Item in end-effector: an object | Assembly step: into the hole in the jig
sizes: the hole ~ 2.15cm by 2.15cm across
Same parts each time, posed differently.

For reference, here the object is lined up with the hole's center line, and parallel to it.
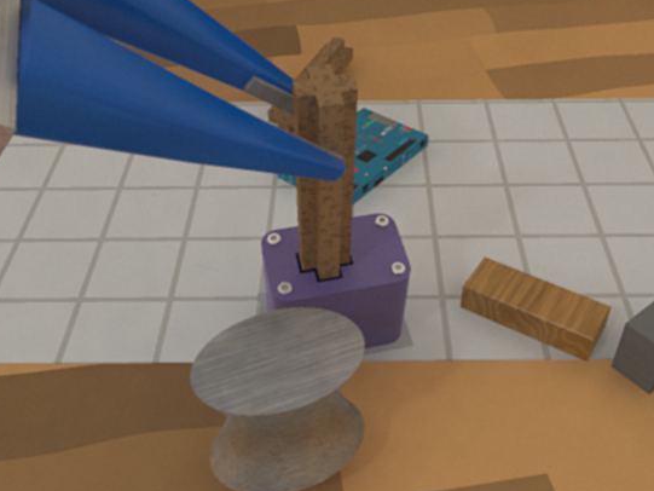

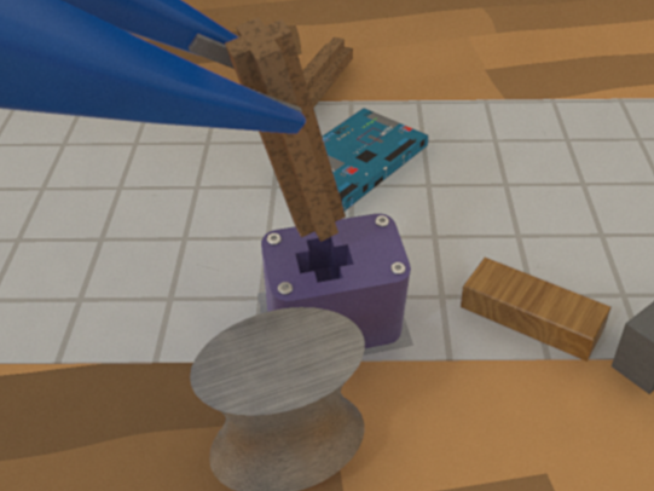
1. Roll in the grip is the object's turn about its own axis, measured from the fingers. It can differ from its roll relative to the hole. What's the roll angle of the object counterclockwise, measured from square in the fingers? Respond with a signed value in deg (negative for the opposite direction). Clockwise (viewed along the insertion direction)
1
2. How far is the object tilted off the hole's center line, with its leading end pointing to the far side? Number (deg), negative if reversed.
1
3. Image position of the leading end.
[320, 220]
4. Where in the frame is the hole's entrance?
[324, 258]

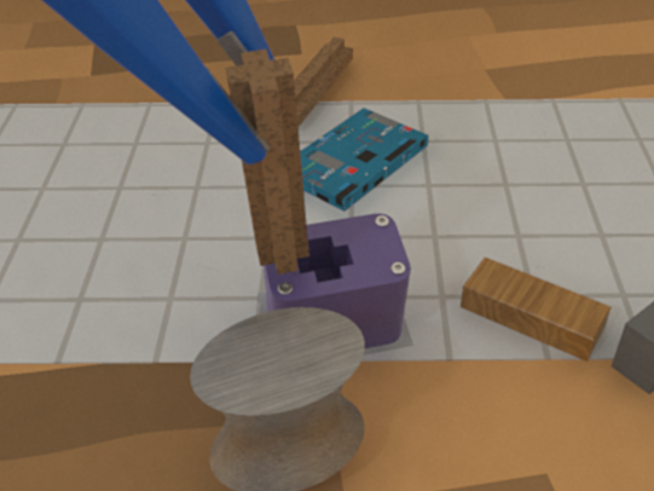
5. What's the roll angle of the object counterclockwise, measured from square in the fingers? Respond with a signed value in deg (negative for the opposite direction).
30
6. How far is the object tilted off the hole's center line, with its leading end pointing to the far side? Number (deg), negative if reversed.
0
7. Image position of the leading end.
[282, 253]
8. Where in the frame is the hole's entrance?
[324, 258]

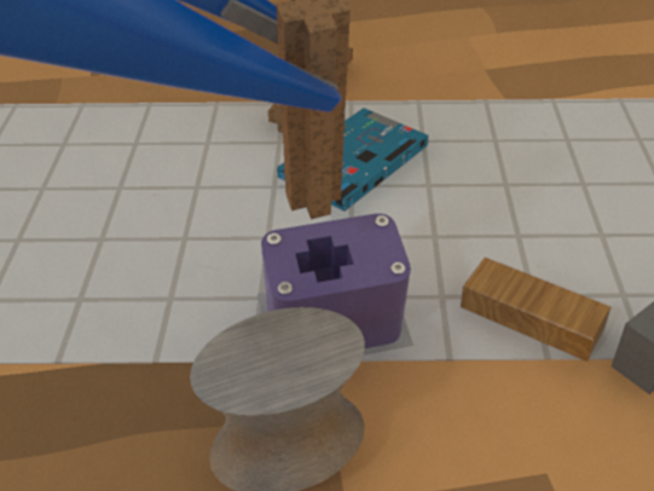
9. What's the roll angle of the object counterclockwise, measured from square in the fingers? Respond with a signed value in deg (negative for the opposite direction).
0
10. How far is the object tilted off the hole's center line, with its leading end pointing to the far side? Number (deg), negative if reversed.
5
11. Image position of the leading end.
[313, 197]
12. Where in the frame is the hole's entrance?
[324, 258]

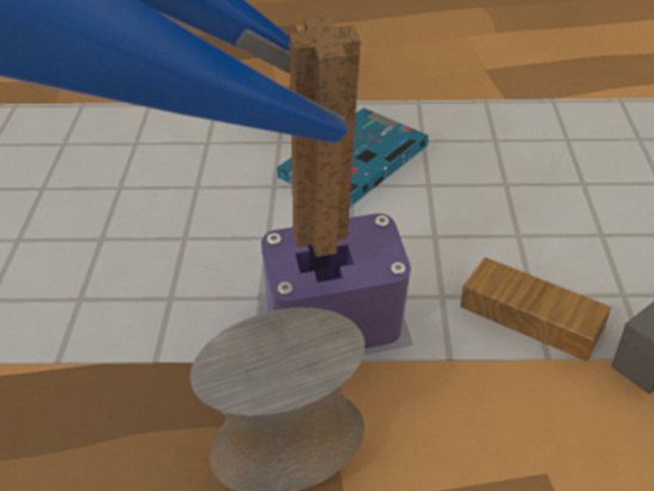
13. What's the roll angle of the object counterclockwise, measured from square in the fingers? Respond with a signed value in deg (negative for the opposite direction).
0
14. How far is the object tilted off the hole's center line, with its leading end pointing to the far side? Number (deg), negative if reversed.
-1
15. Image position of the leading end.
[320, 235]
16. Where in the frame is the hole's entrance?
[324, 258]

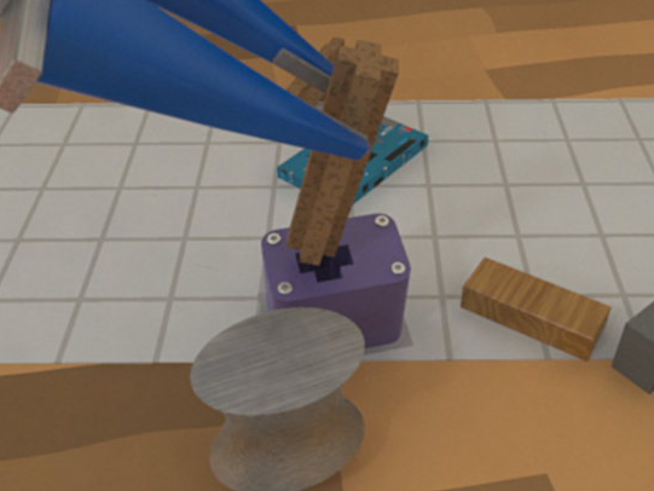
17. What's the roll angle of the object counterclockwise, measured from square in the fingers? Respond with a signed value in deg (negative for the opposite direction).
-12
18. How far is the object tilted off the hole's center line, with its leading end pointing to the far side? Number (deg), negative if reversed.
-3
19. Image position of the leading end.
[311, 245]
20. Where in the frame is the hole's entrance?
[324, 258]

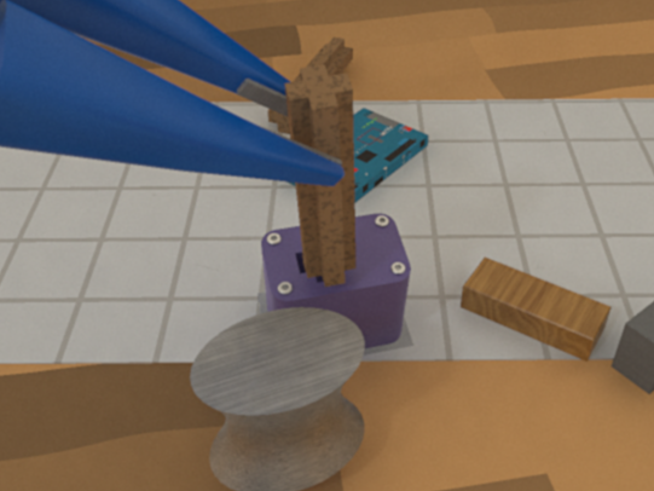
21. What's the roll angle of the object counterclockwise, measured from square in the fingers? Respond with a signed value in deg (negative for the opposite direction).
0
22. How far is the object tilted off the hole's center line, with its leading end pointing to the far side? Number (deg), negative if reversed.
0
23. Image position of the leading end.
[329, 265]
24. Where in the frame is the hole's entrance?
[324, 258]

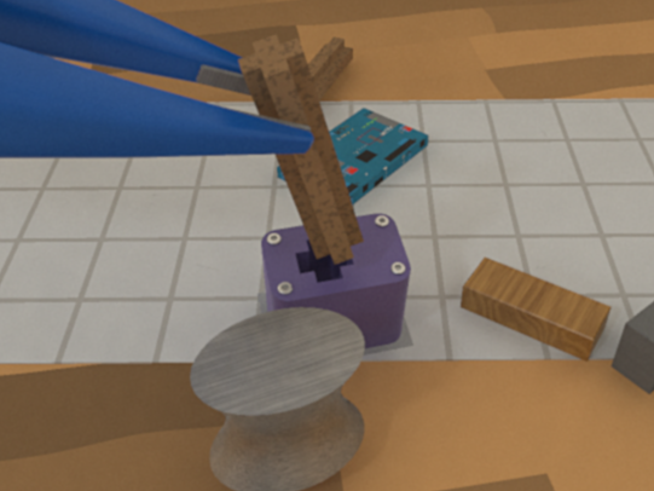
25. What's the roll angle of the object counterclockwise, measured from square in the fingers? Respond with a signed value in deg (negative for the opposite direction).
0
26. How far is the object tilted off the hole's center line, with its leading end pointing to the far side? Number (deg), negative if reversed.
-2
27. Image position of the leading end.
[337, 243]
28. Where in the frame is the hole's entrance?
[324, 258]
